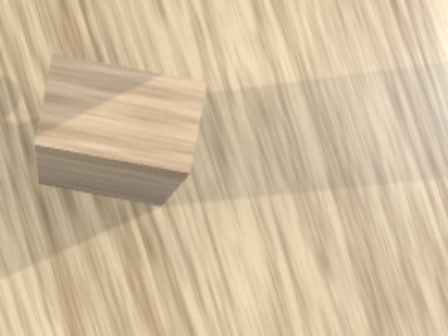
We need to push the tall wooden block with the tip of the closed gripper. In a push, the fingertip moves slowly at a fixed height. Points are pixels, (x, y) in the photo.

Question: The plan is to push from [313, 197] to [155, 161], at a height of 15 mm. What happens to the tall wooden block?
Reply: It slides along with almost no turn.
